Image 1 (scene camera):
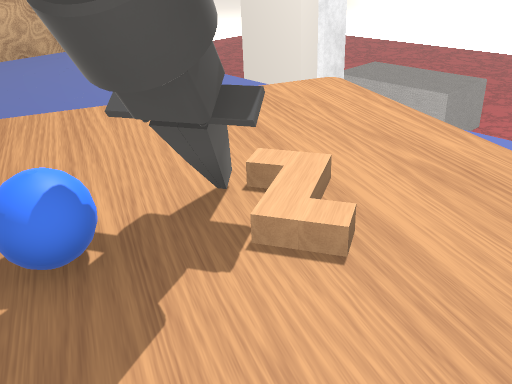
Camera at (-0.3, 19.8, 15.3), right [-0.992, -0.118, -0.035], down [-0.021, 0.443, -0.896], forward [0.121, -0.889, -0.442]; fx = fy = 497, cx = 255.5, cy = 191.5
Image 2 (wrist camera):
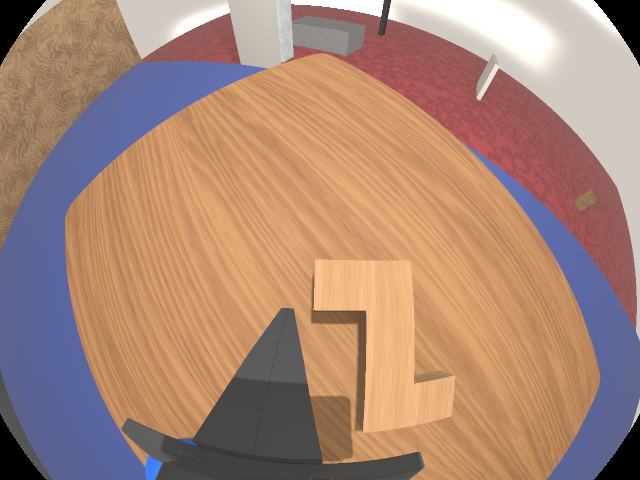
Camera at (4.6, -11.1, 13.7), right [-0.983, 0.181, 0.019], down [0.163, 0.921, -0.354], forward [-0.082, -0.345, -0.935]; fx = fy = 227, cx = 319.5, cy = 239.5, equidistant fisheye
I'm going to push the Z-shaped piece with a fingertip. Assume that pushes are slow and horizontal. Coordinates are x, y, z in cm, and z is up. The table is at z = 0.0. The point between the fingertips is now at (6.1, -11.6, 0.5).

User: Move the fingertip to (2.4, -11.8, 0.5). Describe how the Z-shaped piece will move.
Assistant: It slides, and turns clockwise by about 20° (seen from above).

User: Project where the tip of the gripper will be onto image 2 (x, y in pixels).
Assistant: (350, 303)

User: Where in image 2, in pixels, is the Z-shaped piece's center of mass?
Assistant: (386, 347)

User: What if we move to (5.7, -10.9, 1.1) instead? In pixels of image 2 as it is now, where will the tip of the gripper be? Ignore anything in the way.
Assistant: (296, 329)
